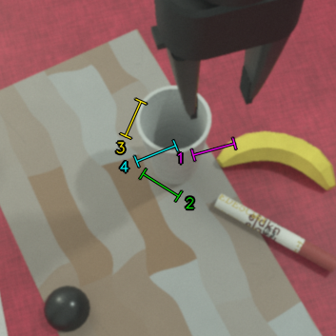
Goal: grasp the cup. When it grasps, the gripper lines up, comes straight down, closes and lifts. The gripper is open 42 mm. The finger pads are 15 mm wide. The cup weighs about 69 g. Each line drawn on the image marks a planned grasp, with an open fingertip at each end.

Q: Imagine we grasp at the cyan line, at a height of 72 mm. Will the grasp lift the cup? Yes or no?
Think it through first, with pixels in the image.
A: Open fingertips: (136, 161) and (175, 145)
Way in: clear.
The fingers overlap it by 37 mm from their tips.
Width at the pads: 12 mm
Once gripped, the pads press on it about 15° from head-on.
Weight: about 69 g
Center of mass: (174, 143), 32 mm horizontally from the middle of where it's gripped
The pads can hold that.
Answer: Yes
